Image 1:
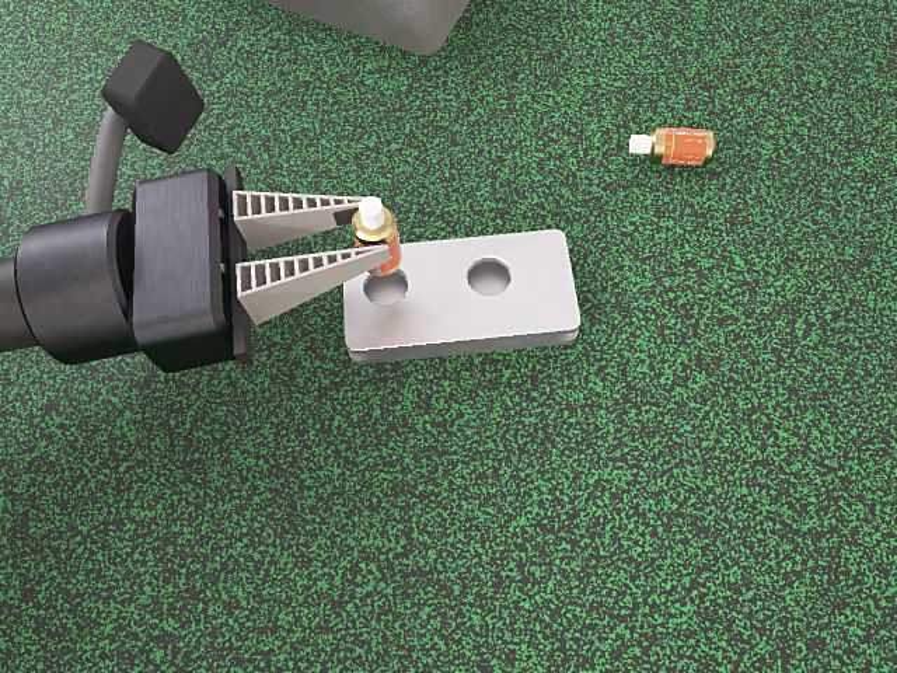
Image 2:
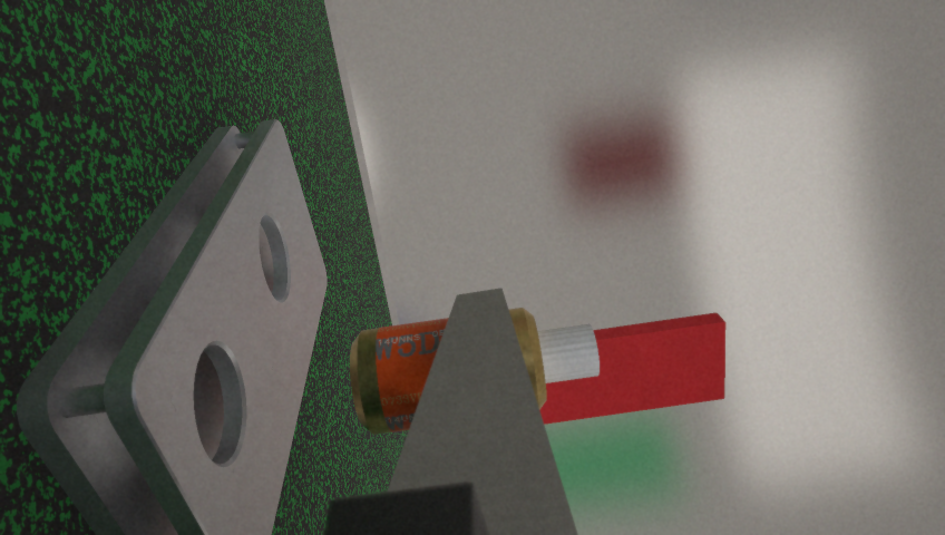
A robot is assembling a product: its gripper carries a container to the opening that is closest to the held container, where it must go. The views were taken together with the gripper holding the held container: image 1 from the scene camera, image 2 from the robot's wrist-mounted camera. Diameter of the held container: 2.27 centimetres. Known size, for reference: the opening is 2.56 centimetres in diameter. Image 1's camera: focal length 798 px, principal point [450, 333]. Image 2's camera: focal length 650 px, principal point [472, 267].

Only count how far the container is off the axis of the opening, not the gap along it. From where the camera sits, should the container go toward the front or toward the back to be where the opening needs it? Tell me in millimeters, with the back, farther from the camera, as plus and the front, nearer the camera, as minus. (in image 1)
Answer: +1.0 mm

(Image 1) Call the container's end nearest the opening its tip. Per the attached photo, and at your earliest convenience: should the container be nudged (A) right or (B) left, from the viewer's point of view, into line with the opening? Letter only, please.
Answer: B
